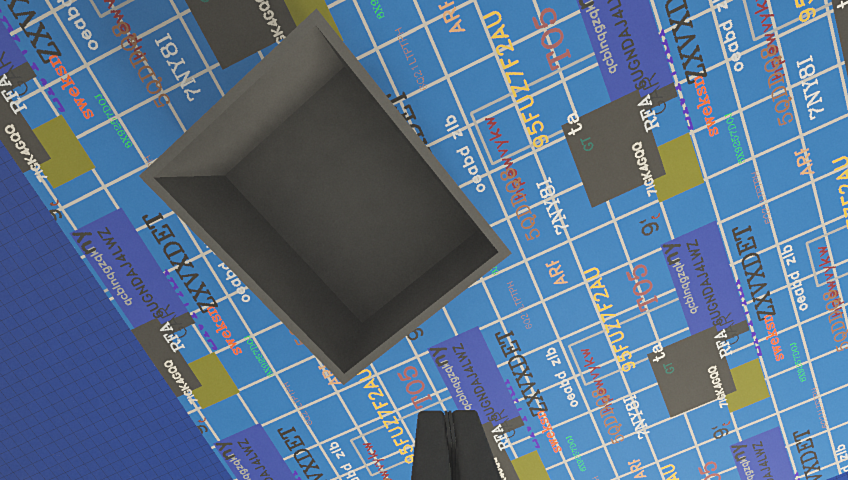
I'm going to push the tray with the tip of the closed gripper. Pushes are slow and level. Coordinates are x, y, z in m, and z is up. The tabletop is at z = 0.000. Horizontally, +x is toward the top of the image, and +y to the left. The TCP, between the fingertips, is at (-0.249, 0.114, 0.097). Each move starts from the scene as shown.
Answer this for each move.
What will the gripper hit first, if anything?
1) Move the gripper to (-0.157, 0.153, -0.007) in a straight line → The tray
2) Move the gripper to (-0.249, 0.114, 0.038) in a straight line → Nothing
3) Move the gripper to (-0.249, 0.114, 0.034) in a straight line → Nothing
